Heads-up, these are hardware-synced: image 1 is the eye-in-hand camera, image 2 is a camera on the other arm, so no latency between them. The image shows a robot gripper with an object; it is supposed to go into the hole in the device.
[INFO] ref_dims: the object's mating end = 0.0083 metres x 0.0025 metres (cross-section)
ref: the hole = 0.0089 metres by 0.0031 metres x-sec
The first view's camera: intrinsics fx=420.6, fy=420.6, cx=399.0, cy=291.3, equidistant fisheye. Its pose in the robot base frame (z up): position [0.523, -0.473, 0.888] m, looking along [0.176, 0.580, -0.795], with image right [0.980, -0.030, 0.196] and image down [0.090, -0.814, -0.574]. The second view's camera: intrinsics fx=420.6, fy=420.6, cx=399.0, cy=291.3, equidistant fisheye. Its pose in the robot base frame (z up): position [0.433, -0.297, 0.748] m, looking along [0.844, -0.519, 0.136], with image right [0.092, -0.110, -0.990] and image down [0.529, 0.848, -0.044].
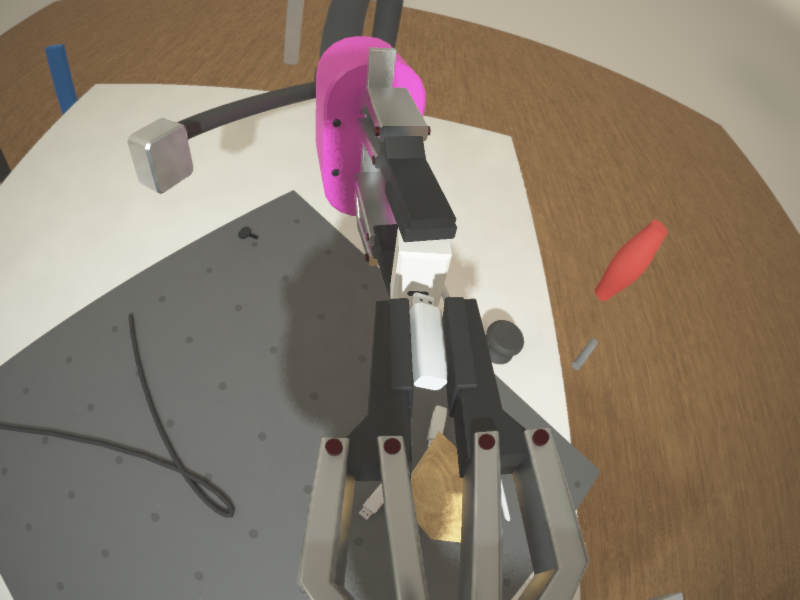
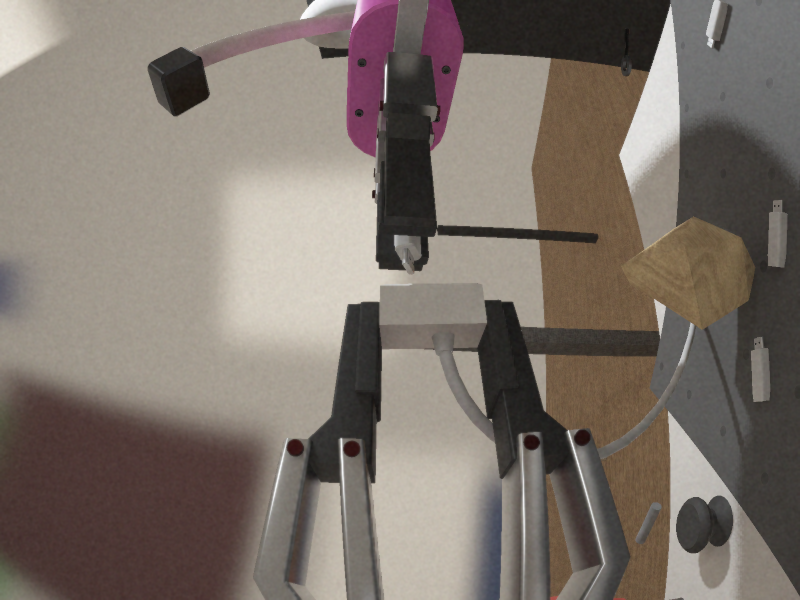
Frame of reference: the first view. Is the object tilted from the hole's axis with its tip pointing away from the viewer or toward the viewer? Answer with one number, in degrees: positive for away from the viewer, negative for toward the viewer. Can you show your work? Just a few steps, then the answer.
If it were straight, the object would be seen about 48° from end-on
It's seen about 48° from end-on
Its back end leans 48 - 48 = 0°
Answer: 0
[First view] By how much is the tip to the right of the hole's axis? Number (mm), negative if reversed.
2.0
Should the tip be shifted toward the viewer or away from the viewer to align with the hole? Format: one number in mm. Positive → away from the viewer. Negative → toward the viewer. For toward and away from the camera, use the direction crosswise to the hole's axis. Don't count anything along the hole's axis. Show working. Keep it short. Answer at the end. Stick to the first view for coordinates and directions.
The first view: tip at (423, 296), hole at (418, 293)
The second view: tip at (408, 269), hole at (440, 295)
Let g be the gap along the axis, d the offset away from the first view's camera, and s the offset to the right in the first view
s ≈ 2.0 mm
In the first view it looks 1.1 mm out along the axis: 0.74 g + 0.67 d - 0.01 s = 1.1
In the second view it looks -11.0 mm across the axis (right is positive): 0.95 d - 0.3 s = -11.0
Solving: g = 11.4 mm, d = -10.9 mm
Answer: 10.9
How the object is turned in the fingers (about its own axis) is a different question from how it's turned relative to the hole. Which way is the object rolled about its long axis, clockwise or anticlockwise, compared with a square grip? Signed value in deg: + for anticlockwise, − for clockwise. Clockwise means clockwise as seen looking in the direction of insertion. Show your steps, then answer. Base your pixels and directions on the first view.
Across its tip, its midline runs from (413, 293) to (433, 299)
Square in the fingers, that would run from (412, 296) to (434, 296)
So it's rolled about 25° clockwise
Answer: -25
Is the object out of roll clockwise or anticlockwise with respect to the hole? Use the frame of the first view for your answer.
clockwise
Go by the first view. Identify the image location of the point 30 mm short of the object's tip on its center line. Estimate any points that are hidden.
(429, 365)
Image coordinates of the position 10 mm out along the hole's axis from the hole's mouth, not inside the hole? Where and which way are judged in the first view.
(419, 312)
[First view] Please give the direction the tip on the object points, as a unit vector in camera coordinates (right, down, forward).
[-0.02, -0.74, 0.68]
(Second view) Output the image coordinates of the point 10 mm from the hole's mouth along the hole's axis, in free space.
(438, 272)
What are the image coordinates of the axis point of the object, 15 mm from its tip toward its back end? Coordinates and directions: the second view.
(407, 237)
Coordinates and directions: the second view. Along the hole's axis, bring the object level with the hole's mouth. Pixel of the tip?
(409, 296)
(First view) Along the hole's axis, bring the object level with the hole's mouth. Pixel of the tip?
(421, 274)
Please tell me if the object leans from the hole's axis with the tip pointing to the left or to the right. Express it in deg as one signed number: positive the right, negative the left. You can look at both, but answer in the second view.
0
